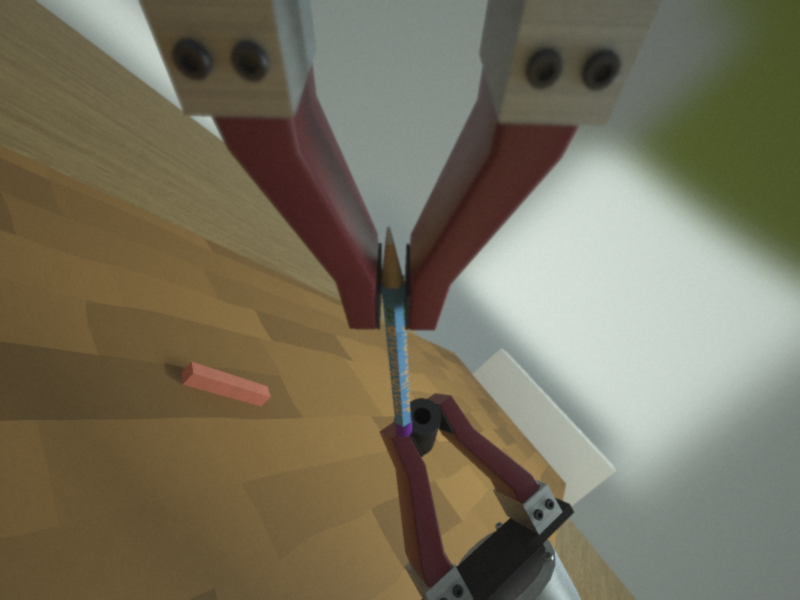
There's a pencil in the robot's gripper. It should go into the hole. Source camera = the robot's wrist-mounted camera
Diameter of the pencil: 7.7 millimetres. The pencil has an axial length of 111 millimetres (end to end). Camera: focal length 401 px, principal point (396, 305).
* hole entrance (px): (422, 415)
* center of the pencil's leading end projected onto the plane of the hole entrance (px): (403, 431)
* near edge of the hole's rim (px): (421, 424)
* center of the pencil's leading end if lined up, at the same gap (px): (422, 415)
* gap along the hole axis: 0.8 mm
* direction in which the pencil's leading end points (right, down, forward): [0.05, 0.69, 0.72]
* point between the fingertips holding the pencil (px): (392, 303)
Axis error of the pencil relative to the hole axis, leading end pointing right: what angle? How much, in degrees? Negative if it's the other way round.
4.9
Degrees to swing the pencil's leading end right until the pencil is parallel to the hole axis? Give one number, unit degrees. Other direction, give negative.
-4.9
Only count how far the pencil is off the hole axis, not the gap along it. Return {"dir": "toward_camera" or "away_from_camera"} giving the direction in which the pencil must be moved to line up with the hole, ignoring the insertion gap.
{"dir": "away_from_camera"}
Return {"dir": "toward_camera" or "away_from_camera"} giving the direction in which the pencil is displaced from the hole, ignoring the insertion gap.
{"dir": "toward_camera"}
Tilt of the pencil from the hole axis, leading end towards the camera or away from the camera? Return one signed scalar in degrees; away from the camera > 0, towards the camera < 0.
-6.2
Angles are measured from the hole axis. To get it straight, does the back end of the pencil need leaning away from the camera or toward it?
Toward the camera
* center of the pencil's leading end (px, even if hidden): (403, 430)
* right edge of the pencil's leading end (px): (409, 431)
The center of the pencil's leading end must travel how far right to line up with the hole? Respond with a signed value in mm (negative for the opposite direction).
7.5
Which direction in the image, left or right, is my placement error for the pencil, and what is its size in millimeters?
Left, 7.5 mm
